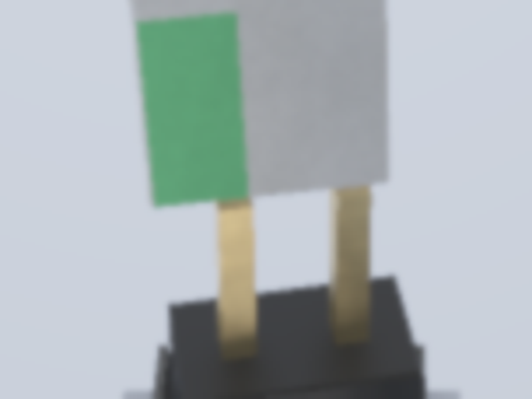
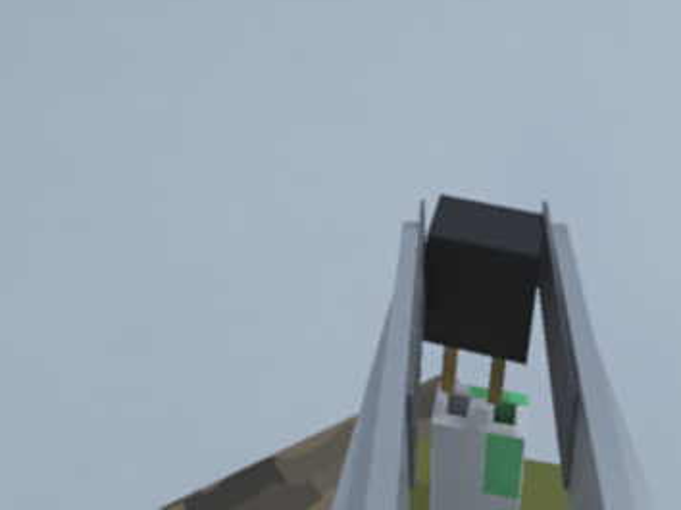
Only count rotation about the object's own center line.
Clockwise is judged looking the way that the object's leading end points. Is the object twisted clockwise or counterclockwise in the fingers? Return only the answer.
Clockwise
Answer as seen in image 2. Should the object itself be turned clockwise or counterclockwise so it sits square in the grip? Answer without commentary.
Counterclockwise
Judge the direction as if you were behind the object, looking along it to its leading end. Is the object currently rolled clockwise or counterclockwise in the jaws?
Clockwise
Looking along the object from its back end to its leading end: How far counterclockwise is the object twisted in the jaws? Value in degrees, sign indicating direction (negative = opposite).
-12
